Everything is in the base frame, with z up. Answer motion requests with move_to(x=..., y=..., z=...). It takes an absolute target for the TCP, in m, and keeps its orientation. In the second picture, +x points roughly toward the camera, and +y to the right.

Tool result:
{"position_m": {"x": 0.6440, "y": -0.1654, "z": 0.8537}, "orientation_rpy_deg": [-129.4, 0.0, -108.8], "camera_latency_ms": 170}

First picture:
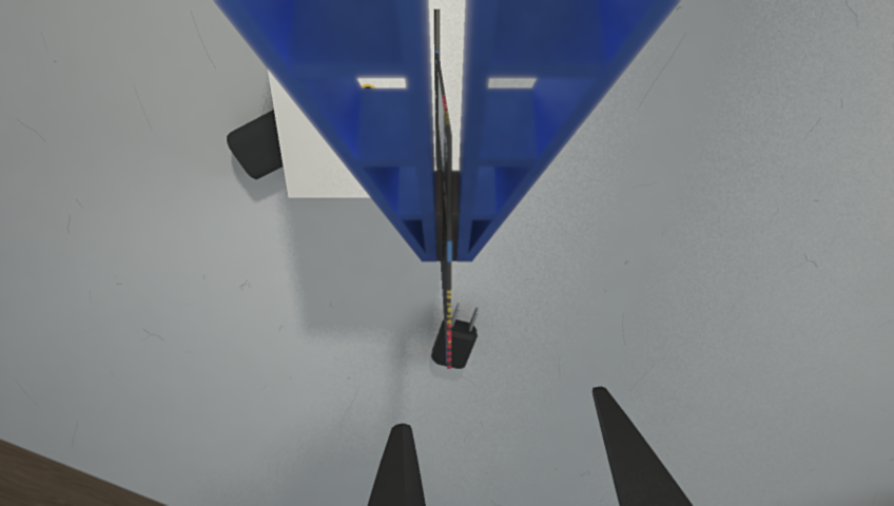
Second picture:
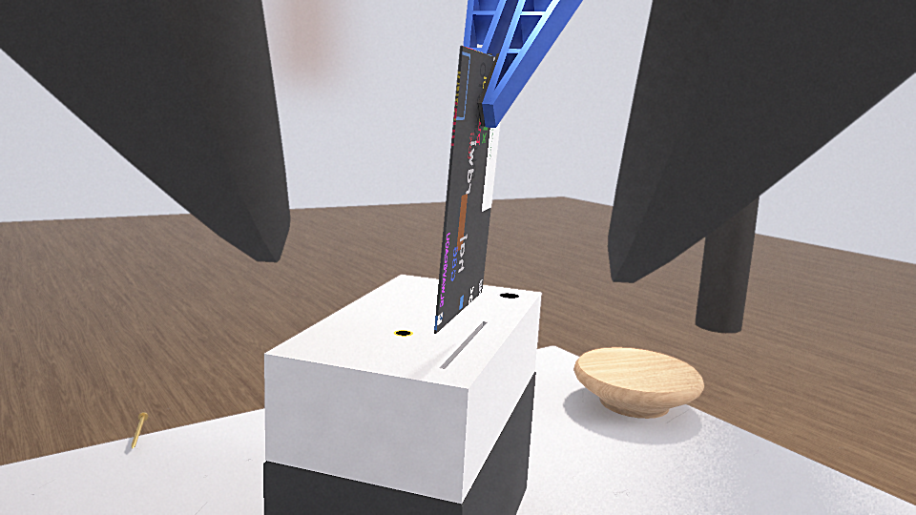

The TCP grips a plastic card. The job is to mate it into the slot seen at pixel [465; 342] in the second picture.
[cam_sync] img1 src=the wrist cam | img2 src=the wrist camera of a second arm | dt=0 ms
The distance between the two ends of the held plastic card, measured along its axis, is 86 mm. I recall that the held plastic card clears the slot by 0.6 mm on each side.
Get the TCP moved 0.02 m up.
move_to(x=0.6440, y=-0.1654, z=0.8737)

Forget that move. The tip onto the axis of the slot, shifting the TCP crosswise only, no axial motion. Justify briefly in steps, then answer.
Now at {"x": 0.6440, "y": -0.1654, "z": 0.8537}
Move by {"x": -0.0090, "y": 0.0030, "z": 0.0000}
x: 0.6440 - 0.0090 = 0.6350
y: -0.1654 + 0.0030 = -0.1624
z: 0.8537 + 0.0000 = 0.8537
So: move_to(x=0.6350, y=-0.1624, z=0.8537)
